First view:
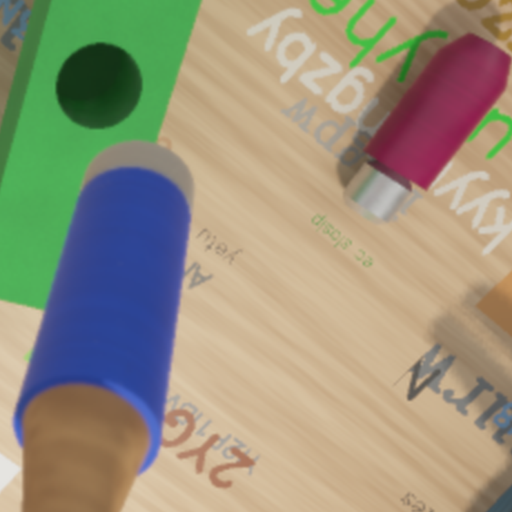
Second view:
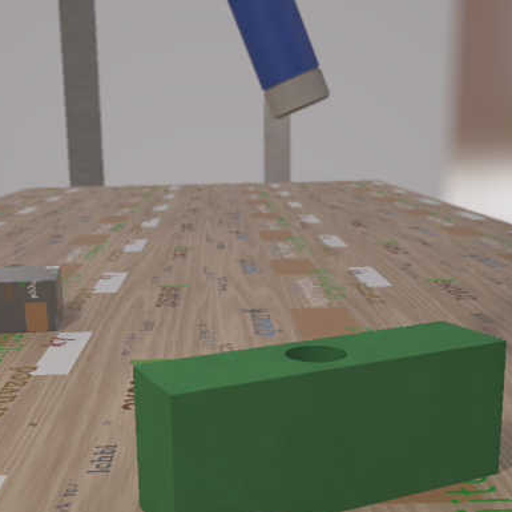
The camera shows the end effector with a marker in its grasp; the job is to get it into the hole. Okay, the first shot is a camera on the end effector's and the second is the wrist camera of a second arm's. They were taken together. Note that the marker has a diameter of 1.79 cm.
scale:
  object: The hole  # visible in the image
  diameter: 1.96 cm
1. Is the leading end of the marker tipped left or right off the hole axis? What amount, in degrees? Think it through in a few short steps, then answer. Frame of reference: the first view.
Leading end at [138, 186]
50 mm back along its center line: [94, 388]
If it were straight, that would be at [202, 292]
The difference has a component of 95.3 px left
At about 8.26 px/mm, that's 95.3 / 8.26 = 11.5 mm
Its rear end leans asin(11.5 / 50) = 13° that way, so its leading end points right
Final answer: right, 13 deg
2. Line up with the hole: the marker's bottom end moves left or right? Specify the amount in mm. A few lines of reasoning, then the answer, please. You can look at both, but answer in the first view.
Leading end at [138, 186], hole at [98, 86]
Gap along the axis ≈ 74.9 mm
Pushed straight in, it lands at [89, 104]
Its miss has a component of 8.8 px left
Scale that way ≈ 4.42 px/mm
Offset = 8.8 / 4.42 = 2.0 mm
Final answer: right, 2.0 mm
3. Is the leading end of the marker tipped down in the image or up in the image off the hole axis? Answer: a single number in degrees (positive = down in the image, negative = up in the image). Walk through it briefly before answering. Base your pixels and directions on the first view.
Leading end at [138, 186]
50 mm back along its center line: [94, 388]
If it were straight, that would be at [202, 292]
The difference has a component of 108.5 px down in the image
At about 7.61 px/mm, that's 108.5 / 7.61 = 14.3 mm
Its rear end leans asin(14.3 / 50) = 17° that way, so its leading end points up in the image
Final answer: -17
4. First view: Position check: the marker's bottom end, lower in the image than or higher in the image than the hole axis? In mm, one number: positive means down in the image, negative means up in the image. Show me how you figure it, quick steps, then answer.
Leading end at [138, 186], hole at [98, 86]
Gap along the axis ≈ 74.9 mm
Pushed straight in, it lands at [89, 104]
Its miss has a component of 17.9 px down in the image
Scale that way ≈ 4.42 px/mm
Offset = 17.9 / 4.42 = 4.0 mm
Final answer: 4.0
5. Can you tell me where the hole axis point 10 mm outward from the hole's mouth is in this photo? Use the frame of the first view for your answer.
[104, 94]
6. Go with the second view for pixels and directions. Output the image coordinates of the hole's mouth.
[315, 353]
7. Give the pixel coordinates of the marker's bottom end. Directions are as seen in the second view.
[302, 108]
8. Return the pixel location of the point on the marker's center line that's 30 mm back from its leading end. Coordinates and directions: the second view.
[264, 8]
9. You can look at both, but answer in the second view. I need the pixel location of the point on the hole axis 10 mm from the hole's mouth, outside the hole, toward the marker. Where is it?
[315, 322]
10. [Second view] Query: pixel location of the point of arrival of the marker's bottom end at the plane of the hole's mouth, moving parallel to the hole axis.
[302, 354]
